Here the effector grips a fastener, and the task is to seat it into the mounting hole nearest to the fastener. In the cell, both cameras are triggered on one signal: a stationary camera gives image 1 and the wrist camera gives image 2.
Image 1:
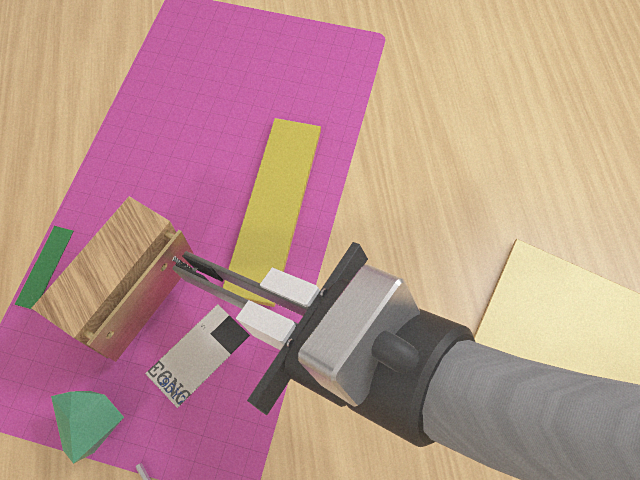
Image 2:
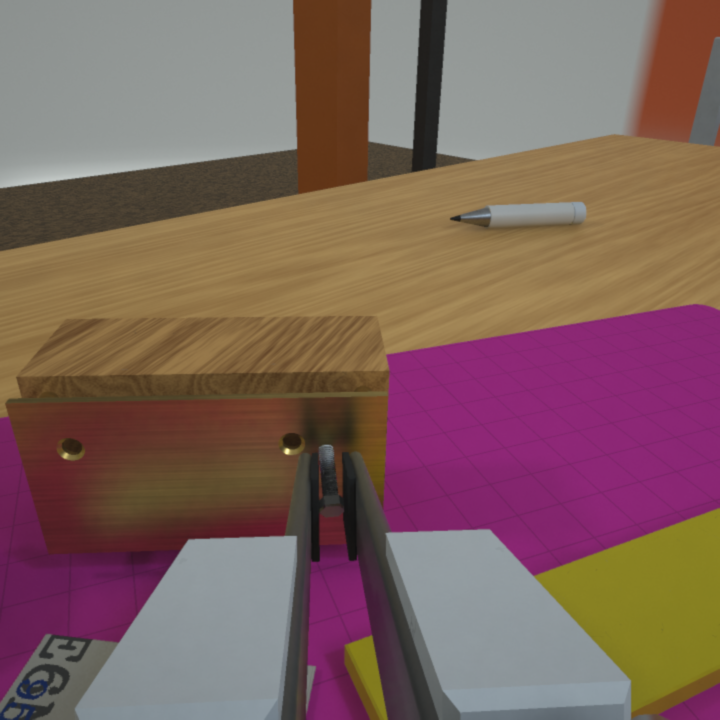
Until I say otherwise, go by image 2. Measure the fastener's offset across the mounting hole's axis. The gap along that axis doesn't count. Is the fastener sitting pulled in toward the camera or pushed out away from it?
Pushed out away from the camera, 1 mm.
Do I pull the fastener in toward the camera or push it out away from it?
Pull it in toward the camera, 1 mm.
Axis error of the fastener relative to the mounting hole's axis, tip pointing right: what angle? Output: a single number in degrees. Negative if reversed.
-4.6
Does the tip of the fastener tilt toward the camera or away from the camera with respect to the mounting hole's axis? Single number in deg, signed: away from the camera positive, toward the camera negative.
-21.8
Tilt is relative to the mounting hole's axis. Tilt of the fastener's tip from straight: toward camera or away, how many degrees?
Toward, 21.8°
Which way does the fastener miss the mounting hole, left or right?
right
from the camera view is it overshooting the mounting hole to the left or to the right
to the right
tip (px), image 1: (173, 258)
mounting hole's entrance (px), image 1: (164, 267)
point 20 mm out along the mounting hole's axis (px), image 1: (187, 281)
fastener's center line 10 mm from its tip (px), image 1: (185, 266)
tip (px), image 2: (325, 448)
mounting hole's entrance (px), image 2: (291, 444)
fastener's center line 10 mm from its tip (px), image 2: (329, 483)
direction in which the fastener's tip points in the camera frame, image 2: [-0.12, -0.76, 0.64]
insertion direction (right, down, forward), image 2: [-0.07, -0.46, 0.88]
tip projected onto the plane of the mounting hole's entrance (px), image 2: (325, 446)
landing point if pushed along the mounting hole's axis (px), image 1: (172, 257)
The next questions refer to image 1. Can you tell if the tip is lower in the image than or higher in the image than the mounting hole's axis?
higher
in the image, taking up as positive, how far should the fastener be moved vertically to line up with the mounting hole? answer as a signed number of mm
-8 mm
